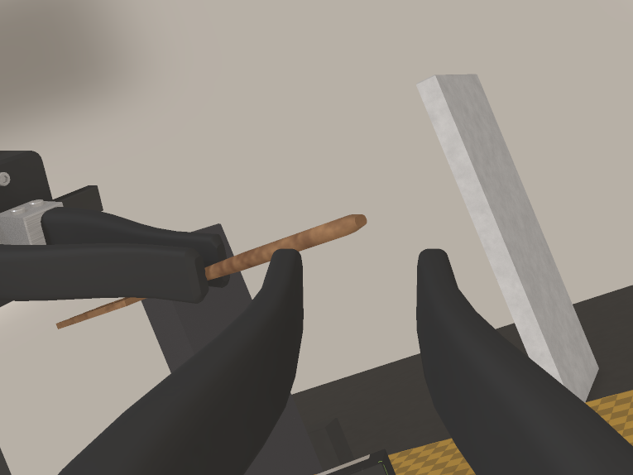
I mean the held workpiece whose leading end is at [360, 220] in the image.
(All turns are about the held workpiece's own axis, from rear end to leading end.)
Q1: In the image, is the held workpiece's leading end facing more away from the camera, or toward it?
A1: Toward

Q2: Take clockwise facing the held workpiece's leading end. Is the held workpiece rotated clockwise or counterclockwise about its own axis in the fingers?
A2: Clockwise
